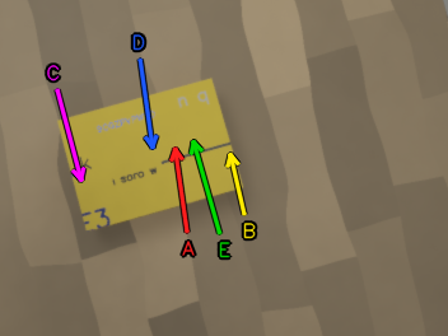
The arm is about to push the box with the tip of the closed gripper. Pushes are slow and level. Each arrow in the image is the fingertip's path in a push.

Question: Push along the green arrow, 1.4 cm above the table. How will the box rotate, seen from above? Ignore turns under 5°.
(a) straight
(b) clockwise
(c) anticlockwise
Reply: c
